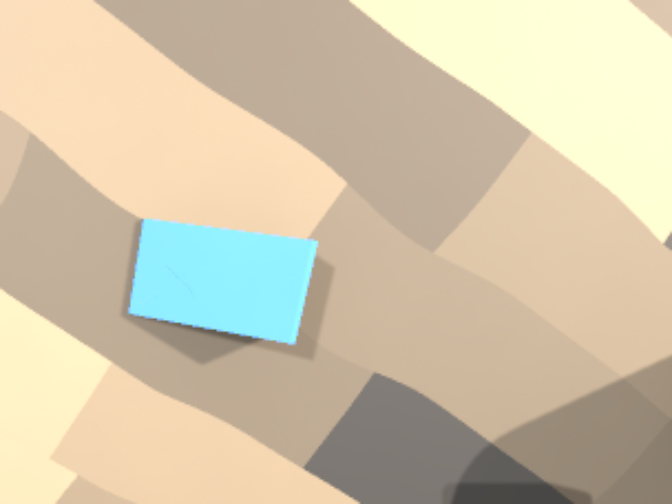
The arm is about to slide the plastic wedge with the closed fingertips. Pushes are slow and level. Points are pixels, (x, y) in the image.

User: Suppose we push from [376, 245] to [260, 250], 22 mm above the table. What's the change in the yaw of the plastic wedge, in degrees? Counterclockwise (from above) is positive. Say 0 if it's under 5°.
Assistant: 25
